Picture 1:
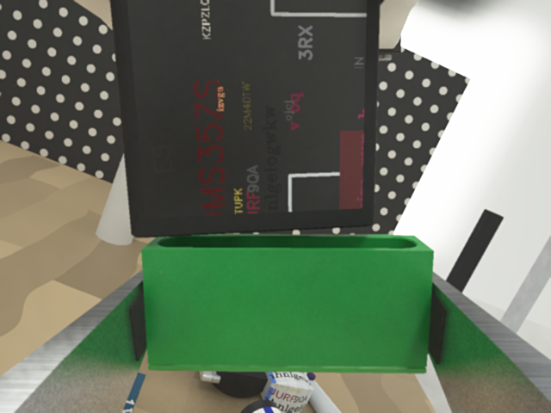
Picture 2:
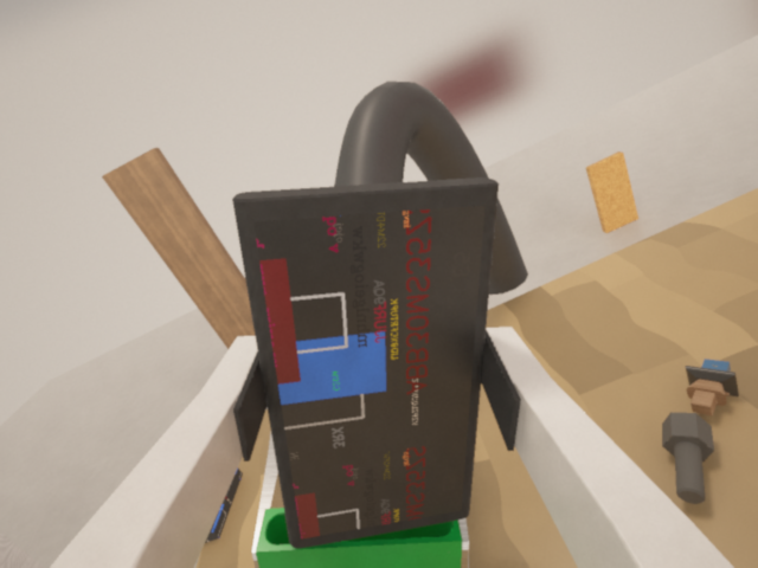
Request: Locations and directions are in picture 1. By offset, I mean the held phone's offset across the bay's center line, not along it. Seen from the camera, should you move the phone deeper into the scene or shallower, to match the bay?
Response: Shallower
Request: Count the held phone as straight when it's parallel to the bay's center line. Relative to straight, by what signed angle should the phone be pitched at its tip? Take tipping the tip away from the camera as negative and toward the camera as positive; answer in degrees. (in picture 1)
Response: +2°
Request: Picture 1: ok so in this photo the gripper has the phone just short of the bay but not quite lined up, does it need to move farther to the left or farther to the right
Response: farther to the right
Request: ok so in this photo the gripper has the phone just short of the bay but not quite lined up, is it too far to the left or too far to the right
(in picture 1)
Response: too far to the left
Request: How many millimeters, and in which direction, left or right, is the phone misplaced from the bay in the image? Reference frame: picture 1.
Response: 7.7 mm, left
